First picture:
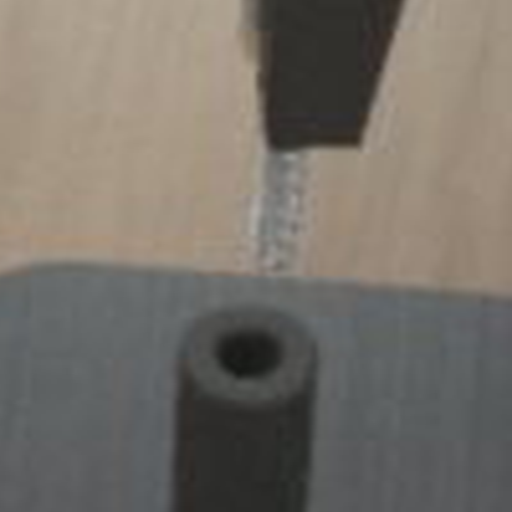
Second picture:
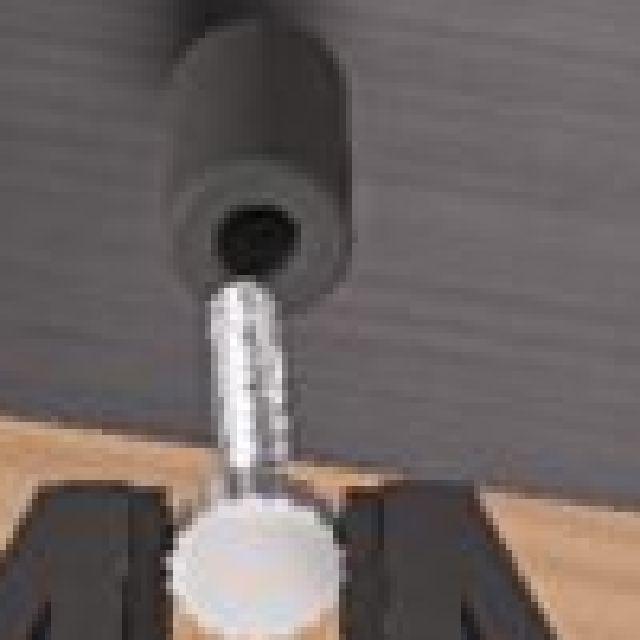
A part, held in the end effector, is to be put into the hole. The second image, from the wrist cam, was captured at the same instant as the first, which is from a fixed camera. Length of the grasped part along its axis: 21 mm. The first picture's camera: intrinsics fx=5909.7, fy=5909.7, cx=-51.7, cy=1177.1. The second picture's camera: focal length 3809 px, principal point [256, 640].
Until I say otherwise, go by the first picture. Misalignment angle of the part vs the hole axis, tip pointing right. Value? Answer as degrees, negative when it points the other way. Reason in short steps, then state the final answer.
Tip at [273, 255]
10 mm back along its center line: [286, 142]
If it were straight, that would be at [281, 139]
The difference has a component of 6.0 px right
At about 16.59 px/mm, that's 6.0 / 16.59 = 0.4 mm
Its tail end leans asin(0.4 / 10) = 2° that way, so its tip points left
So: -2

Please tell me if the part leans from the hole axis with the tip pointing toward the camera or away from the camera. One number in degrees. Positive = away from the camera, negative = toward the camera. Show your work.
If it were straight, the part would be seen about 44° from end-on
It's seen about 43° from end-on
Its tail end leans 44 - 43 = 1° toward the camera, so its tip points away from the camera
So: 1

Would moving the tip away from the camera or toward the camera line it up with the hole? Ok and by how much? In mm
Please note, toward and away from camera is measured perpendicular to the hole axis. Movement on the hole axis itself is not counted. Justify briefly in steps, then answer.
The first picture: tip at [273, 255], hole at [248, 352]
The second picture: tip at [244, 310], hole at [259, 245]
Let g be the gap along the axis, d the offset away from the first picture's camera, and s the offset to the right in the first picture
s ≈ 1.2 mm
In the first picture it looks 6.0 mm out along the axis: 0.68 g + 0.73 d = 6.0
In the second picture it looks -0.7 mm across the axis (right is positive): -0.99 d + 0.15 s = -0.7
Solving: g = 7.9 mm, d = 0.9 mm
So: Toward, 0.9 mm

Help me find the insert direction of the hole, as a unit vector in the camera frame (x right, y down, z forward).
[0.00, 0.57, 0.82]

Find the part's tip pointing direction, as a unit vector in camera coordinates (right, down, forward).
[-0.03, 0.55, 0.83]

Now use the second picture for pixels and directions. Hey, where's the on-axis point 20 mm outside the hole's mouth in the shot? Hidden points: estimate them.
[259, 486]

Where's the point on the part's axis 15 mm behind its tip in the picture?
[253, 490]

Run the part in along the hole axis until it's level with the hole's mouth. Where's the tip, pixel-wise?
[244, 221]

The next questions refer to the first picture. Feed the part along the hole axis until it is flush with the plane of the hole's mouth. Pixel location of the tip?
[268, 343]

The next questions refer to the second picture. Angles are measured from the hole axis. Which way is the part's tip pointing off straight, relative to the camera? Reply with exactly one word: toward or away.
away

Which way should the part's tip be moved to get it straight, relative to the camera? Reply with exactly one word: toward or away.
toward

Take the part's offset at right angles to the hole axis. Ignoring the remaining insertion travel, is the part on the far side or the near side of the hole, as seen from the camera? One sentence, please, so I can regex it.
It is on the near side.

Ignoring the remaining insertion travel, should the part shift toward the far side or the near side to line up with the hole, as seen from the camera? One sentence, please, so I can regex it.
It should shift toward the far side.
